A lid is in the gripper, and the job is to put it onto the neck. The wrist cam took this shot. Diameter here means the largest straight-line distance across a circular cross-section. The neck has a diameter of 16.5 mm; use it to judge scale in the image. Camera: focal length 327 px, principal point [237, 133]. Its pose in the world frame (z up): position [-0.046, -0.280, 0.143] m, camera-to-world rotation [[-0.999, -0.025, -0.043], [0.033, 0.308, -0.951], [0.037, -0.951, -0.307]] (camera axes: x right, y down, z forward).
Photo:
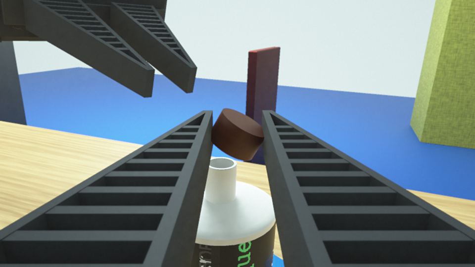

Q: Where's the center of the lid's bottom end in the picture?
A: [230, 145]

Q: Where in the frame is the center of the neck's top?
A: [221, 162]

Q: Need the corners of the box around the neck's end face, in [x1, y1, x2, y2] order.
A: [205, 156, 236, 169]

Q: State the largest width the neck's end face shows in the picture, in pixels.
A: 32

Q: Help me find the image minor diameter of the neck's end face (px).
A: 13

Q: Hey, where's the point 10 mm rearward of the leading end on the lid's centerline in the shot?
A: [241, 127]

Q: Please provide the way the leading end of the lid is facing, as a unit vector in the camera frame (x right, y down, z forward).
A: [-0.49, 0.81, 0.31]

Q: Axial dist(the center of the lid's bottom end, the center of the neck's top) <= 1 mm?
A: no

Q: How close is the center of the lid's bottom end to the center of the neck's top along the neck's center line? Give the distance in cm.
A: 1.6 cm

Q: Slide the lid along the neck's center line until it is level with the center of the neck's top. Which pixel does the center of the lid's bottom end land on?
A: [229, 178]

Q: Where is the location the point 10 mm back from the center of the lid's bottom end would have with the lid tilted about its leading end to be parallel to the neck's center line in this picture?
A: [231, 124]

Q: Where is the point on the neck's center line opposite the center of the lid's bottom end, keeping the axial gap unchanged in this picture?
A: [221, 133]

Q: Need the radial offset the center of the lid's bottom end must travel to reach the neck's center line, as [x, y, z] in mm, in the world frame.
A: [4.1, -18.3, 0.0]

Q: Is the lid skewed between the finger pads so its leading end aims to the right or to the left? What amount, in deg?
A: 29 deg left

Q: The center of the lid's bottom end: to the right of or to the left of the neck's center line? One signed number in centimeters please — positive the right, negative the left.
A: 0.4

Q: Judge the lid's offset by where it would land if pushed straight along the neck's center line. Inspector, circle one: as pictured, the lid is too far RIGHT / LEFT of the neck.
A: Right

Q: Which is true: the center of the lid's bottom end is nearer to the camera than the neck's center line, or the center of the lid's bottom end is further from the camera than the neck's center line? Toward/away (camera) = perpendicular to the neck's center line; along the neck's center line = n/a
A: nearer

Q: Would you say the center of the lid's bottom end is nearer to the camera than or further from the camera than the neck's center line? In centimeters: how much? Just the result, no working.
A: 1.8 cm nearer

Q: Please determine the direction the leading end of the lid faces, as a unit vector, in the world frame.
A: [0.45, -0.06, -0.89]

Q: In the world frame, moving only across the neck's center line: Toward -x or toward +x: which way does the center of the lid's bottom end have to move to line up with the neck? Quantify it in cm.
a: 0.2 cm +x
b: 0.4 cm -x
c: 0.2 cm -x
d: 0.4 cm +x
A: d

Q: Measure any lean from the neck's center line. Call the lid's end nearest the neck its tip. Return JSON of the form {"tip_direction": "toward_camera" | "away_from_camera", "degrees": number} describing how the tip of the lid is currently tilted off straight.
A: {"tip_direction": "away_from_camera", "degrees": 4}

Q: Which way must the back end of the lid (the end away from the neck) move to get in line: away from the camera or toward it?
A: Away from the camera
